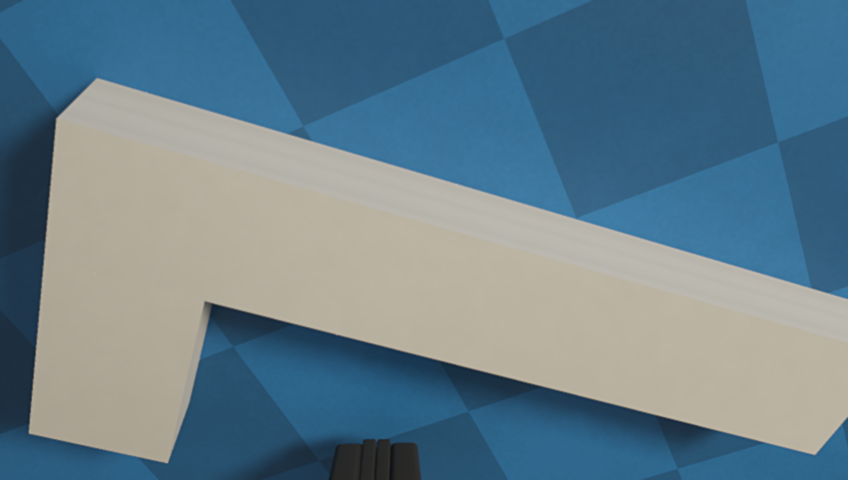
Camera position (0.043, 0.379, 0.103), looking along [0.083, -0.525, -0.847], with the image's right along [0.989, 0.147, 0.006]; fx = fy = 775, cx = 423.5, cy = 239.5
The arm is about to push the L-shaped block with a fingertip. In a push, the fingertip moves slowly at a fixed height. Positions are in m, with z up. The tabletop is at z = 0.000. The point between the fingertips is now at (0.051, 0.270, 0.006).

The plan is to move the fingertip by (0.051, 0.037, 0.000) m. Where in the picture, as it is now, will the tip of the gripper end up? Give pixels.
(723, 337)

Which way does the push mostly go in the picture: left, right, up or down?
right

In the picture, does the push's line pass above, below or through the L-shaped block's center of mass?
Below it

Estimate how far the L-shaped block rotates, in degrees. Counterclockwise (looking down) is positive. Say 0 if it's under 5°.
14
